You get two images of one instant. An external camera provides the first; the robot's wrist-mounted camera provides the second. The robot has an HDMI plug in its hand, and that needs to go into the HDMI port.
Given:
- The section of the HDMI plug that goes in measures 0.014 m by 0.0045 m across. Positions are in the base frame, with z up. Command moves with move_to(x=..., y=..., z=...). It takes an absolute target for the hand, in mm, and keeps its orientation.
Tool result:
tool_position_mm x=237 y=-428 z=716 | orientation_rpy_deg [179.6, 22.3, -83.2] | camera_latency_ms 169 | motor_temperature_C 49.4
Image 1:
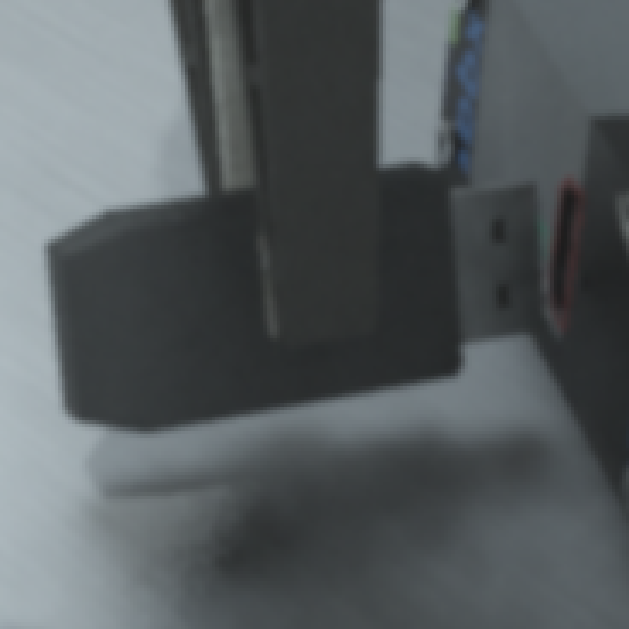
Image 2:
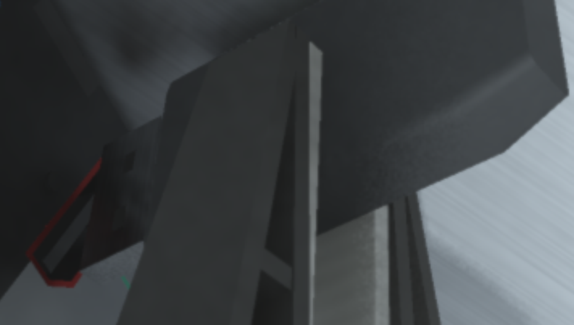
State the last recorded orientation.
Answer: [179.6, 22.3, -83.2]
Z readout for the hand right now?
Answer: 716
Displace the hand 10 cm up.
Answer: move_to(x=237, y=-428, z=816)
